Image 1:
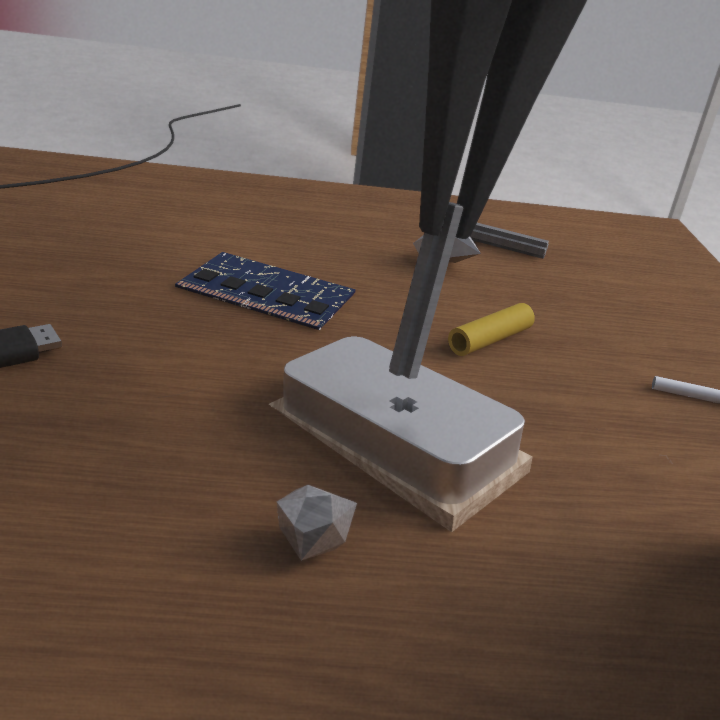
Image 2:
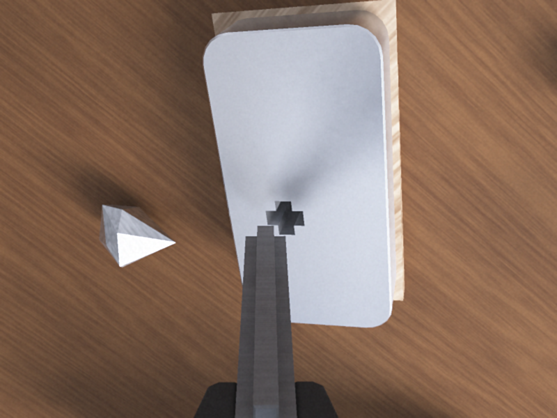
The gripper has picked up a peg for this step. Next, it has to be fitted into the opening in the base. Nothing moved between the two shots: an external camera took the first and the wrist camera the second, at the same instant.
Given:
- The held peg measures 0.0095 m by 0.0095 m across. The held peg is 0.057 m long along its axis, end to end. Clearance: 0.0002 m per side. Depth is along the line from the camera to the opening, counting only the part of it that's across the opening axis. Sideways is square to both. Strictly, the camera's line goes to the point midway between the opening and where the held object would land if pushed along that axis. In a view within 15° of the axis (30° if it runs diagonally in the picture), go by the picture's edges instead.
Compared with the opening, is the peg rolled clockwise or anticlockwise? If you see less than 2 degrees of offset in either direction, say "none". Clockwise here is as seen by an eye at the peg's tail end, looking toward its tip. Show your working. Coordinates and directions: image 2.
Across its tip, its midline runs from (245, 242) to (285, 242)
Matched to the opening, that would run from (245, 244) to (285, 240)
So it's rolled about 7° clockwise
Answer: clockwise

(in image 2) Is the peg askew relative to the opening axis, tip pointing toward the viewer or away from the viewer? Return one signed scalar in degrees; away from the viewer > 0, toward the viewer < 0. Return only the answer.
8

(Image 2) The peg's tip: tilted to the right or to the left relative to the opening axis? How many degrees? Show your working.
Tip at (265, 242)
50 mm back along its center line: (265, 396)
If it were straight, that would be at (187, 398)
The difference has a component of 68.6 px to the right
At about 5.99 px/mm, that's 68.6 / 5.99 = 11.5 mm
Its tail end leans asin(11.5 / 50) = 13° that way, so its tip points to the left
Answer: 13 degrees left
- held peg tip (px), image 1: (402, 373)
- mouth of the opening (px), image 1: (403, 404)
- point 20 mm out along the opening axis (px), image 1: (409, 352)
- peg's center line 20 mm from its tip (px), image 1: (418, 315)
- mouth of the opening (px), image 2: (285, 218)
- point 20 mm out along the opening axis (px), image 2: (264, 261)
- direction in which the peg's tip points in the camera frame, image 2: [-0.02, -0.46, 0.89]
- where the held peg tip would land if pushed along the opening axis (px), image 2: (278, 216)
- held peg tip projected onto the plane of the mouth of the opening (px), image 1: (399, 405)
